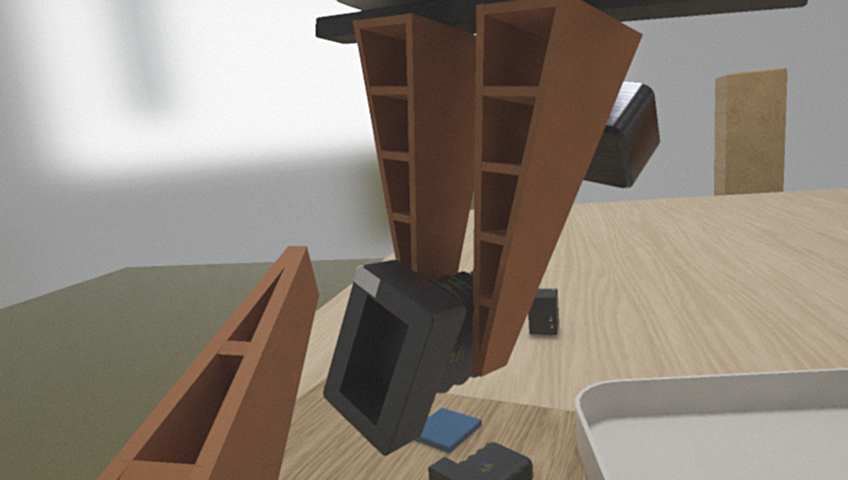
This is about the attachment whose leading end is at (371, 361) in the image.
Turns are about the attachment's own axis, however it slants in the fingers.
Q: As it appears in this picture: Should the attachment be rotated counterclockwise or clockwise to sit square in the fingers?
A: Counterclockwise
